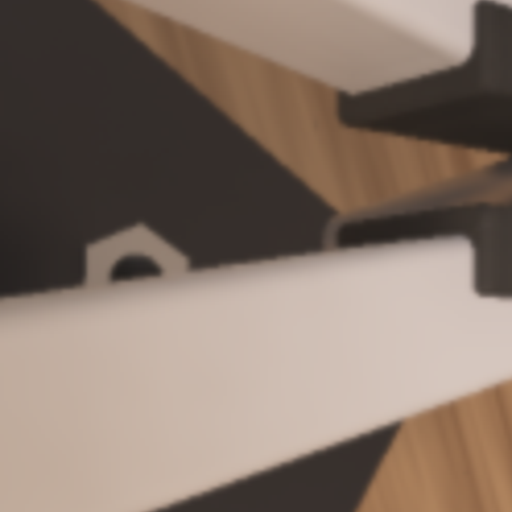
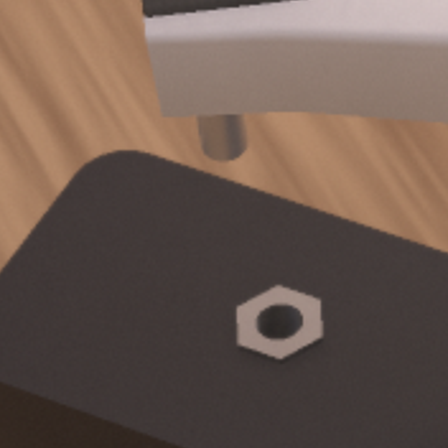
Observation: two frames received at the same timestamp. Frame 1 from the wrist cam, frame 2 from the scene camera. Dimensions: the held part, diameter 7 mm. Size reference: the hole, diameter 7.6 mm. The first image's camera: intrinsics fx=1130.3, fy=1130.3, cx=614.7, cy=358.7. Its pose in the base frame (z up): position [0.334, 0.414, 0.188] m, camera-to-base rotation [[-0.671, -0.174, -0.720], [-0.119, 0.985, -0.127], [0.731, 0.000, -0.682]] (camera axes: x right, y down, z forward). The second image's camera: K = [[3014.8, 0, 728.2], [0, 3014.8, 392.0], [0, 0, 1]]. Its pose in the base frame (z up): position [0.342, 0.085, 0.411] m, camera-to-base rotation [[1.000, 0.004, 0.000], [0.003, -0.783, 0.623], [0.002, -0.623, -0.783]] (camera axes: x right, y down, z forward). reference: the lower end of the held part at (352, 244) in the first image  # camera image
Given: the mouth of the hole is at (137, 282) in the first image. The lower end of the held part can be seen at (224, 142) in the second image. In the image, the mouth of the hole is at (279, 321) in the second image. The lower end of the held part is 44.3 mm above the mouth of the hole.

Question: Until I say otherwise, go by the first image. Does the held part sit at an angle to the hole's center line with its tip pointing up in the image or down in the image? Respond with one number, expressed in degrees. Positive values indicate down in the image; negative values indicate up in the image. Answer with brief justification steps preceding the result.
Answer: Tip at (352, 244)
20 mm back along its center line: (470, 210)
If it were straight, that would be at (473, 230)
The difference has a component of 20.2 px up in the image
At about 10.74 px/mm, that's 20.2 / 10.74 = 1.9 mm
Its rear end leans asin(1.9 / 20) = 5° that way, so its tip points down in the image
=> +5
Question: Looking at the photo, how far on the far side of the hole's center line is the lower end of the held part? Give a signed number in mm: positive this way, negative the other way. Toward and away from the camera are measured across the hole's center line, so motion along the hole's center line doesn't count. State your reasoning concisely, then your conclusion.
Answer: The first image: tip at (352, 244), hole at (137, 282)
The second image: tip at (224, 142), hole at (279, 321)
Let g be the gap along the axis, d the offset away from the first image's camera, and s the offset downward in the first image
s ≈ -1.5 mm
In the first image it looks 21.4 mm out along the axis: 0.41 g + 0.91 d + 0.01 s = 21.4
In the second image it looks 27.3 mm out along the axis: 0.65 g - 0.08 d + 0.76 s = 27.3
Solving: g = 44.2 mm, d = 3.6 mm
=> +3.6
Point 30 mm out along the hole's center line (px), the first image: (255, 269)
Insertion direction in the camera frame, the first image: [-0.73, 0.00, 0.68]
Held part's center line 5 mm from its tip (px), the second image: (221, 121)
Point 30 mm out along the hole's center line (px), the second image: (256, 195)
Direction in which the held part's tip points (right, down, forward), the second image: [-0.03, 0.55, 0.83]
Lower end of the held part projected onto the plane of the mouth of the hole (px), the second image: (260, 334)
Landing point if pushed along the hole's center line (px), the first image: (161, 267)
